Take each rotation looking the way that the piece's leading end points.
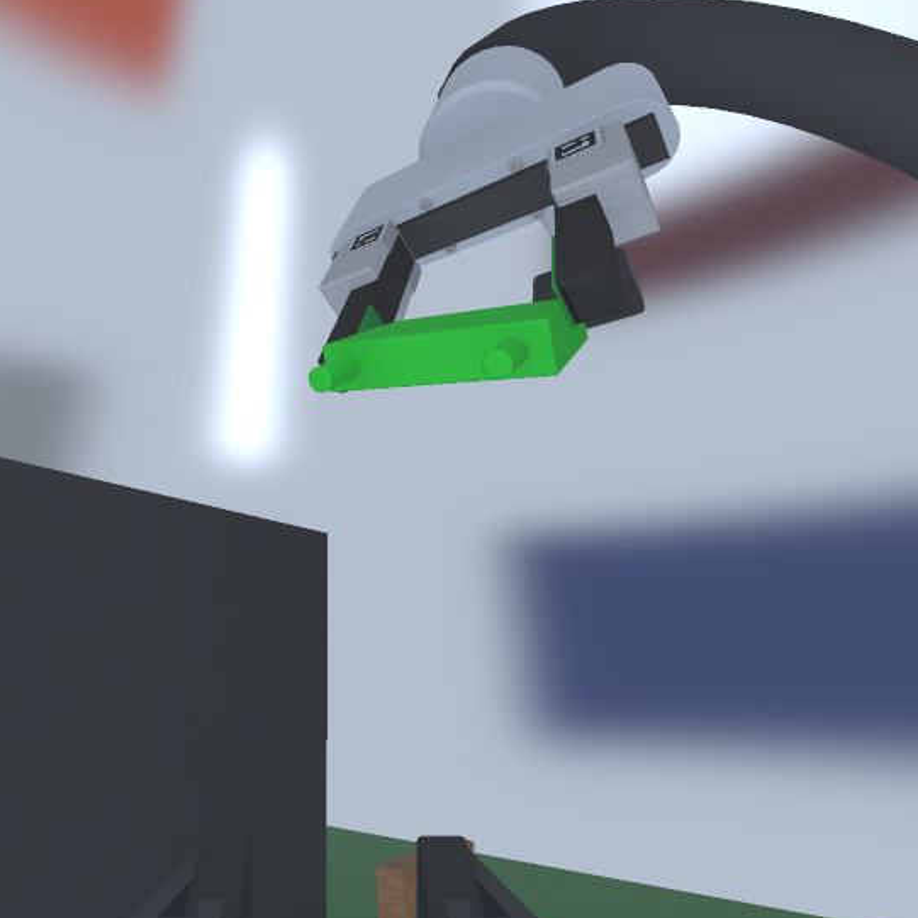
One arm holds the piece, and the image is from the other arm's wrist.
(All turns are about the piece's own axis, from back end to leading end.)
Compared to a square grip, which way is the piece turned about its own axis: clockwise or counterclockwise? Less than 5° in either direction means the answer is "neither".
counterclockwise
